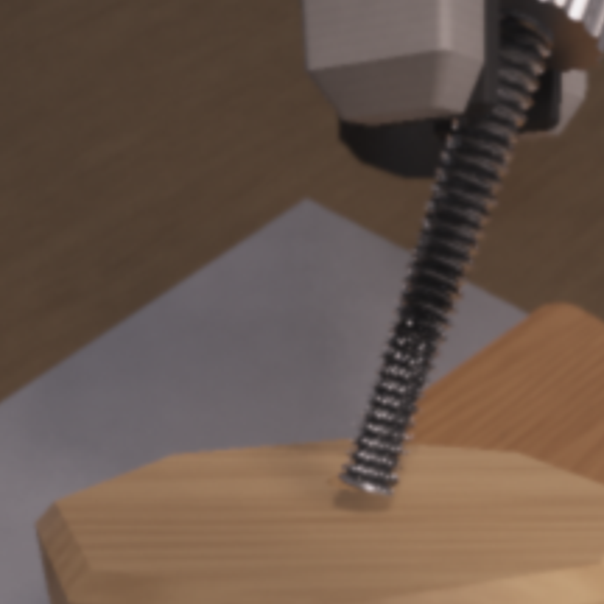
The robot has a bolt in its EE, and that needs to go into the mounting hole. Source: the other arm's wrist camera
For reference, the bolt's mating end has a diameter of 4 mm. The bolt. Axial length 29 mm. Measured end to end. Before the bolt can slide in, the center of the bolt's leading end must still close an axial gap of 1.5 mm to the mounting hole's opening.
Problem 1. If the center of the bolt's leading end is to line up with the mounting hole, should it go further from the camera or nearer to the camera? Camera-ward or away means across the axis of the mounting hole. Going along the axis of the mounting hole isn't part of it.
further

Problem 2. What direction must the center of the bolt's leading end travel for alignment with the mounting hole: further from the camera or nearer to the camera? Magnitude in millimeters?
8.3 mm further

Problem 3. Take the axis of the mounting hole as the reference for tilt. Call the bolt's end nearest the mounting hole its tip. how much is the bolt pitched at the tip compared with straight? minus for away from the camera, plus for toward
+8°

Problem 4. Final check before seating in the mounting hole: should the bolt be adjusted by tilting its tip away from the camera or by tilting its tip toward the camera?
It should be adjusted by tilting its tip 8° away from the camera.

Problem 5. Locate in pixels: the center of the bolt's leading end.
x=364, y=488

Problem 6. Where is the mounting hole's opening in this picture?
x=362, y=481

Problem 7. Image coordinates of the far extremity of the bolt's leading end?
x=363, y=485

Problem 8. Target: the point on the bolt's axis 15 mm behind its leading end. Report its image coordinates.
x=448, y=240

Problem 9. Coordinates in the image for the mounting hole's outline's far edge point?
x=362, y=472

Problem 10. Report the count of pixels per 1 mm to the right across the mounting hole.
13.6

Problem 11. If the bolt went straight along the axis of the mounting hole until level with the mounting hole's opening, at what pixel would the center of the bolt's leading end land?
x=364, y=512
